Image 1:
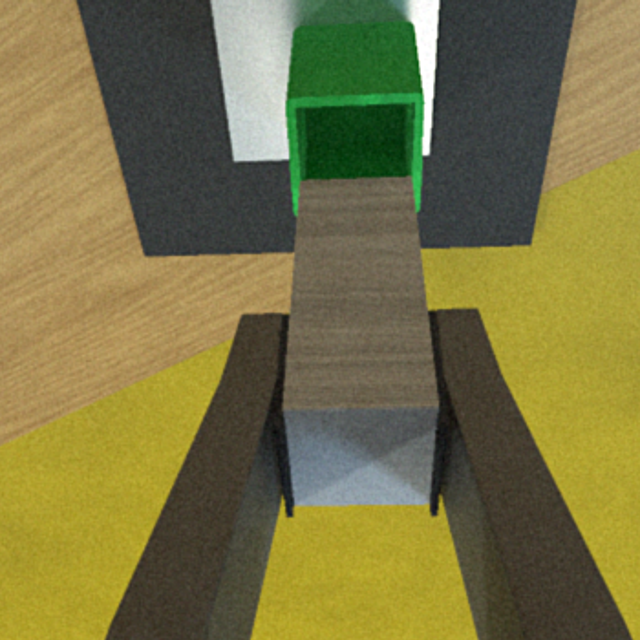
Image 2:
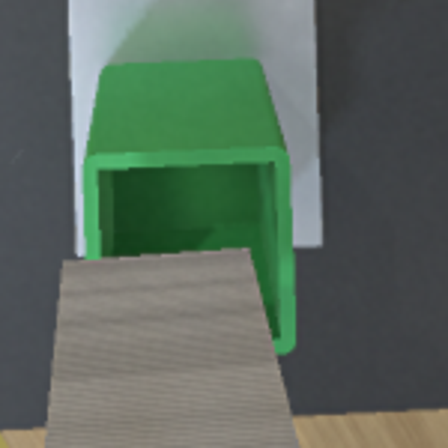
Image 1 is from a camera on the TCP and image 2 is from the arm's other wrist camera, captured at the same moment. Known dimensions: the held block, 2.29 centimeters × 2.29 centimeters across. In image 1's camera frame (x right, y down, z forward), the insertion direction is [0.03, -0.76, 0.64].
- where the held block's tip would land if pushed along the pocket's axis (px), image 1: (355, 177)
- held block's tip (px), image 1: (356, 227)
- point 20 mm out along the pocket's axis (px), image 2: (194, 346)
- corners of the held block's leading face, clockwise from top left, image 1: (299, 180), (412, 176), (408, 270), (306, 273)
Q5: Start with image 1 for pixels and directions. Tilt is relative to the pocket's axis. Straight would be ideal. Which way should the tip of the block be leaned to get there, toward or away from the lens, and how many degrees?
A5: Toward the lens, 3°
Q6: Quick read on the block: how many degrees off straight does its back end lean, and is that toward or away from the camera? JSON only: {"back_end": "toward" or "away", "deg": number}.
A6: {"back_end": "toward", "deg": 3}
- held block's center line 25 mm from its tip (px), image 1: (357, 298)
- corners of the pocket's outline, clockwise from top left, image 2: (97, 169), (275, 161), (281, 339), (103, 347)
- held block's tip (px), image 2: (159, 346)
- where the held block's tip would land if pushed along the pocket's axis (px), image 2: (159, 255)
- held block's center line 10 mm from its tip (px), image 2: (163, 405)
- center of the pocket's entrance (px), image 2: (189, 254)
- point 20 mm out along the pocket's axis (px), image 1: (356, 211)
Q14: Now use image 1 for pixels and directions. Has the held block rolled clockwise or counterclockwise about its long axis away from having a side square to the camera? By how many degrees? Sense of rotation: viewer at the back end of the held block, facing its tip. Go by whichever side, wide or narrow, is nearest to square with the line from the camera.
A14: 0°
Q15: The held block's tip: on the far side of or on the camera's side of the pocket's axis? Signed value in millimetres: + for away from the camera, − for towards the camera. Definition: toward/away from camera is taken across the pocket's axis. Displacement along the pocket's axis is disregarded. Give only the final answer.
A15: 4.3
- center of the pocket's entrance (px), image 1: (355, 160)
